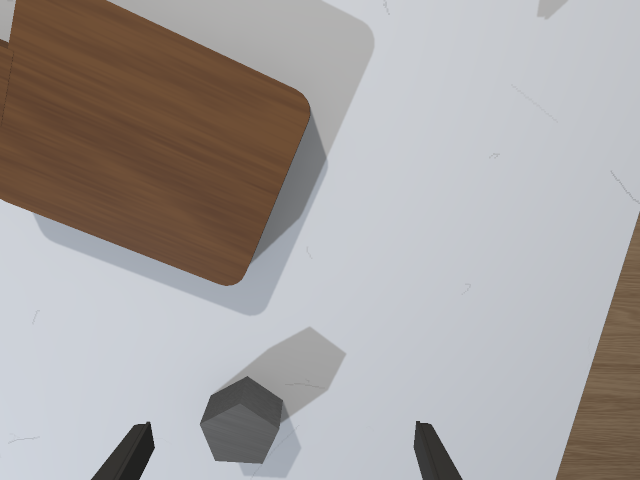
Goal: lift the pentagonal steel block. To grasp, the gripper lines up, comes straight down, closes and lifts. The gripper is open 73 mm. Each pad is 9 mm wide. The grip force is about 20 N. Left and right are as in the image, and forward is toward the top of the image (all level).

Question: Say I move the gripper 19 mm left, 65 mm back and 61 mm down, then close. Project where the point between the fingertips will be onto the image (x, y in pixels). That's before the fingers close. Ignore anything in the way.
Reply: (259, 438)

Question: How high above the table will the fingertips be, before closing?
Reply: 10 mm

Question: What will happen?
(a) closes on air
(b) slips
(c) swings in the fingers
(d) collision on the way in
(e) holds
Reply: e

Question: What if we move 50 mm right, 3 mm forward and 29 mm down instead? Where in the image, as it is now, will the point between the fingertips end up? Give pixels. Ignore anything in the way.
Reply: (432, 361)

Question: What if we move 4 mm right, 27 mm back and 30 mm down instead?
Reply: (304, 427)
